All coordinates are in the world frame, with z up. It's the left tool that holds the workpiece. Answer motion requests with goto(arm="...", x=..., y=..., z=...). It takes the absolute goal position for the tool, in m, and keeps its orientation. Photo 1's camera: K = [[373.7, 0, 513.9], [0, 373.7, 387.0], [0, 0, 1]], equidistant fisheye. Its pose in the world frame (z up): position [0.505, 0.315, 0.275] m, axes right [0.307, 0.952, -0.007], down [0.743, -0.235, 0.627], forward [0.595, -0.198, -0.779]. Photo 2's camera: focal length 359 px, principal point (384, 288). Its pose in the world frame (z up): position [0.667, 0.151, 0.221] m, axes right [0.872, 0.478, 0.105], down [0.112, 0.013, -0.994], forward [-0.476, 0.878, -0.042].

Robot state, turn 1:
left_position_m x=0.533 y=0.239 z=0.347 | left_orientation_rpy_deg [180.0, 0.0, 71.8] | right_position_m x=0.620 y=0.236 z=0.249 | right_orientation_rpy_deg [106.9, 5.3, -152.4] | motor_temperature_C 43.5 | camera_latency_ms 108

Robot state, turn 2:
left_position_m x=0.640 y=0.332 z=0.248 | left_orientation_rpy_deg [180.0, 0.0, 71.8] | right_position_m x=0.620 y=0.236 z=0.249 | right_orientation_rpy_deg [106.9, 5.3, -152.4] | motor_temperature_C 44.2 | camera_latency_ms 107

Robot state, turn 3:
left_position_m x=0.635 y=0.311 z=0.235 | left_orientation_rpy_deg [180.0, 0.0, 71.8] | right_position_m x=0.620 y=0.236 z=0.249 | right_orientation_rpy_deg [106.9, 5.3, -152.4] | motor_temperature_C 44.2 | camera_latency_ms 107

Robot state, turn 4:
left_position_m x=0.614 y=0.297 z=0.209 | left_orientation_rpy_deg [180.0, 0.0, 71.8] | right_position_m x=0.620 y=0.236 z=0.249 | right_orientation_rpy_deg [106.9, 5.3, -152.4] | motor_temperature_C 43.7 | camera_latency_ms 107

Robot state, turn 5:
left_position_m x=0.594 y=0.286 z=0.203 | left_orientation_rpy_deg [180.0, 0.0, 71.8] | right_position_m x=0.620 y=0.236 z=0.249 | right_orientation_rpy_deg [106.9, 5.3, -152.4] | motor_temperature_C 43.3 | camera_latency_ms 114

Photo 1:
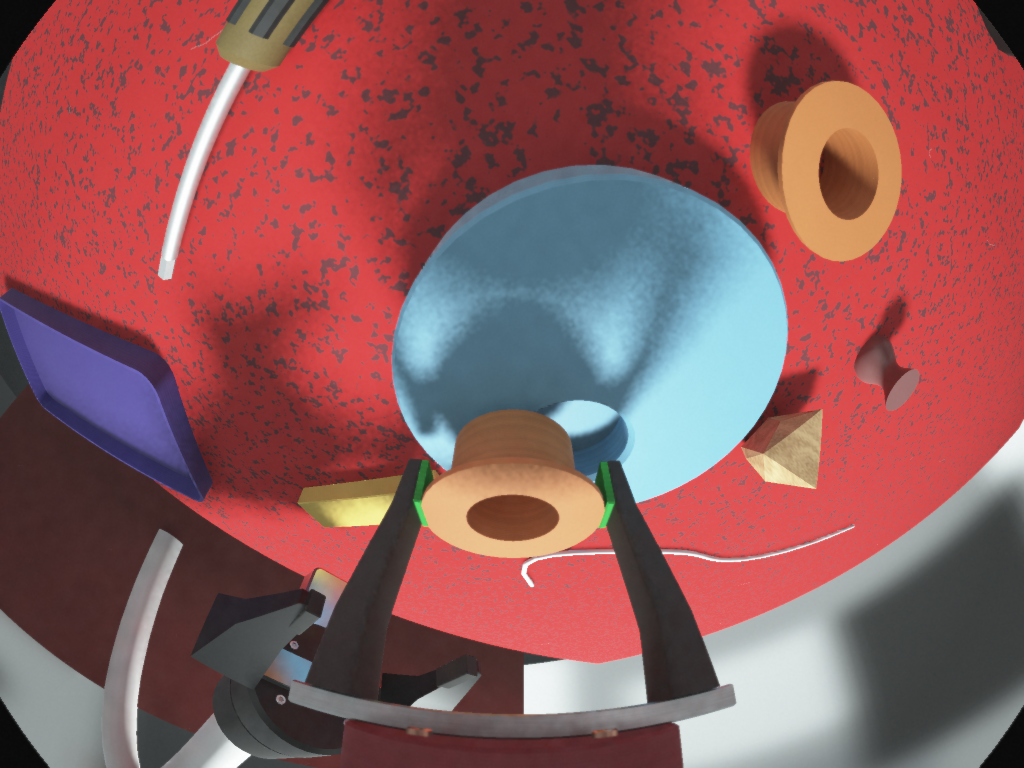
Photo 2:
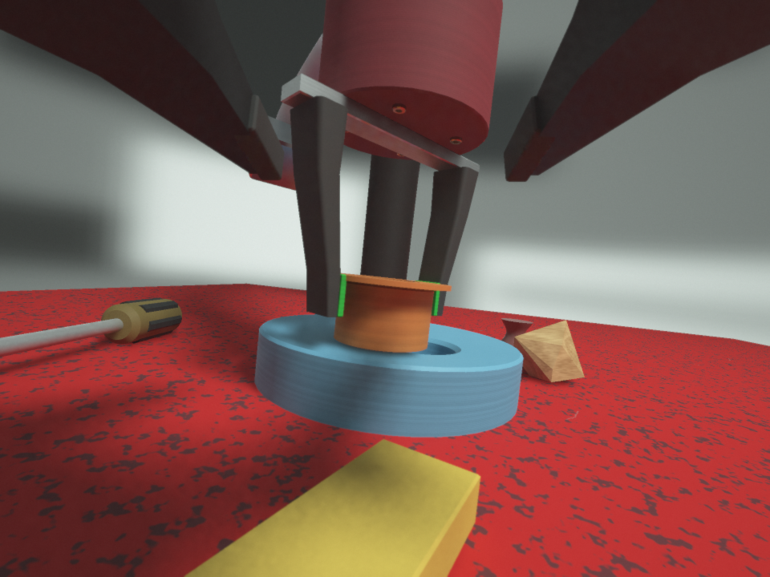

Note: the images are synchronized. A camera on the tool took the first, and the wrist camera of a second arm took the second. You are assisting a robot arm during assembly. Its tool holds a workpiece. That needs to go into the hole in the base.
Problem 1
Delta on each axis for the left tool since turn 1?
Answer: x=0.061 y=0.047 z=-0.144
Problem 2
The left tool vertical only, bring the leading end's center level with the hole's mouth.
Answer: goto(arm="left", x=0.594, y=0.286, z=0.201)
